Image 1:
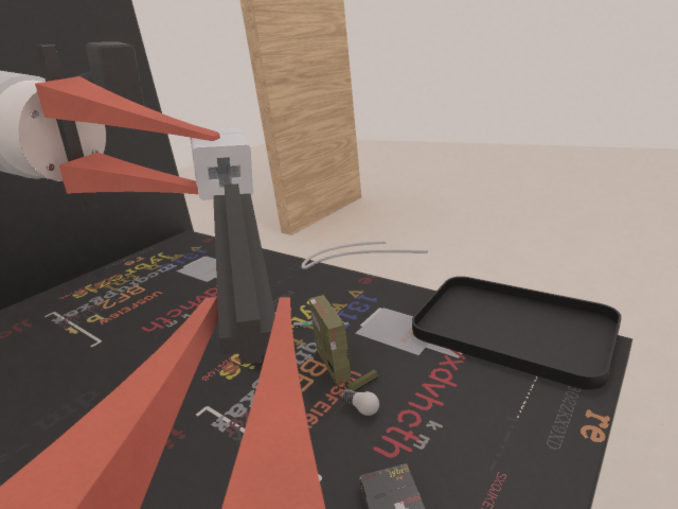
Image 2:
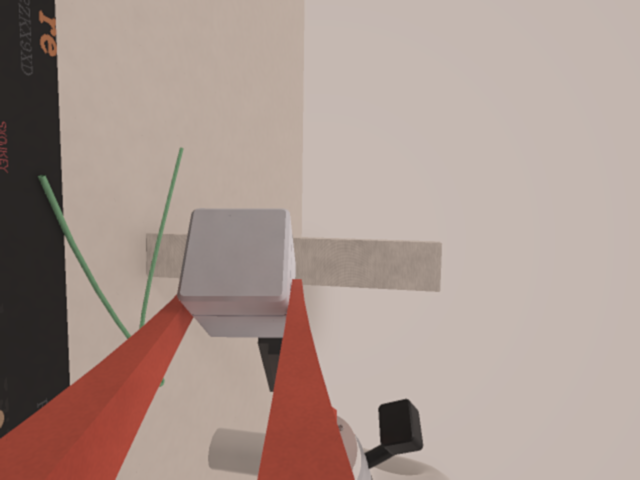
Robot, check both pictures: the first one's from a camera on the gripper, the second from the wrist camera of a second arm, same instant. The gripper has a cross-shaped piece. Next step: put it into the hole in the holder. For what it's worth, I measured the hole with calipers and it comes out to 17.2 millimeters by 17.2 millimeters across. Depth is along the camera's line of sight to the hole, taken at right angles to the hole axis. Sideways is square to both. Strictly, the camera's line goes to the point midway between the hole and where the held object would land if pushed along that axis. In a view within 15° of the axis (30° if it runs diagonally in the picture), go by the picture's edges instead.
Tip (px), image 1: [232, 200]
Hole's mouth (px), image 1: [224, 173]
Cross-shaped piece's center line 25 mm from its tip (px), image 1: [235, 226]
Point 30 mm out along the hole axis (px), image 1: [232, 193]
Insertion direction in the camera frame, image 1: [-0.33, -0.50, 0.80]
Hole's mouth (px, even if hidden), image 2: [253, 296]
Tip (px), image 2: [276, 336]
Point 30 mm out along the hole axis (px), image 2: [262, 321]
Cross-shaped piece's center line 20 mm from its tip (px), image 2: [277, 350]
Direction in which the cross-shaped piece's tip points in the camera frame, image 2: [0.04, -0.55, -0.83]
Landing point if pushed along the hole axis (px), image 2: [264, 301]
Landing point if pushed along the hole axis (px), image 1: [220, 166]
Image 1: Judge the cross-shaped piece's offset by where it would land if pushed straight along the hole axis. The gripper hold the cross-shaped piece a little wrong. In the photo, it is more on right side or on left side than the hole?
Left side
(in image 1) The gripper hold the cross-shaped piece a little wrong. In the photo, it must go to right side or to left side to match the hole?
Right side
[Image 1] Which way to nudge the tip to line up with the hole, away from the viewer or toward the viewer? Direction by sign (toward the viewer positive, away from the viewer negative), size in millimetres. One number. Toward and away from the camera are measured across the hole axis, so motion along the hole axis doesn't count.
-4.5
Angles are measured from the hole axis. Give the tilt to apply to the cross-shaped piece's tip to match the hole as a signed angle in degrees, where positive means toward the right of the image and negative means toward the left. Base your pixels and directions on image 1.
-5°
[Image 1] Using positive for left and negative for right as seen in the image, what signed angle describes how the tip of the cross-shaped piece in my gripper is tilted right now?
-5°
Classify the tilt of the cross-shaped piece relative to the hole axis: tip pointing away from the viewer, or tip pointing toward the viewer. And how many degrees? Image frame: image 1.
1 degree toward
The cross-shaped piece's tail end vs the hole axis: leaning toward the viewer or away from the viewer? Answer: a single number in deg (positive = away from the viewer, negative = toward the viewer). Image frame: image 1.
1
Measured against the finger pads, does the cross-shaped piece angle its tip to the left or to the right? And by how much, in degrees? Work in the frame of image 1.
13 degrees left
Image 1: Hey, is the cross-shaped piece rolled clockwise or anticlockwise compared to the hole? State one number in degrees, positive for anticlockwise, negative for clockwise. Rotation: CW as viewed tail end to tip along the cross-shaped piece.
0
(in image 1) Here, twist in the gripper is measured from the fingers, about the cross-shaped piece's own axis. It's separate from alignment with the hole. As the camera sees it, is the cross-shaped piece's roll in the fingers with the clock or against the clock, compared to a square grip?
with the clock
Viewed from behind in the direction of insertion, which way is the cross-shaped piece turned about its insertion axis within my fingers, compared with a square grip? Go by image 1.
Clockwise
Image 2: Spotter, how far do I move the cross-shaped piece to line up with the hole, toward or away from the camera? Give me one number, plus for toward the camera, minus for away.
-3.3 mm
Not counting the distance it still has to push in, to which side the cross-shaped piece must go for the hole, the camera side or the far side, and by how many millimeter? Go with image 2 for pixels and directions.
To the far side, 3.3 mm.
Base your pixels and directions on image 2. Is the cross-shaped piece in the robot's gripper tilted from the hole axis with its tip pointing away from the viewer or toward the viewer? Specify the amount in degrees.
4 degrees away
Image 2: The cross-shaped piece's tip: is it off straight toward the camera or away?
Away, by 4°.
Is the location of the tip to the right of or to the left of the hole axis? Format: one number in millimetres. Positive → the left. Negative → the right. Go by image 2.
-3.2
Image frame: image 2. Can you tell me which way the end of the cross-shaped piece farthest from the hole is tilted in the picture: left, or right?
Left
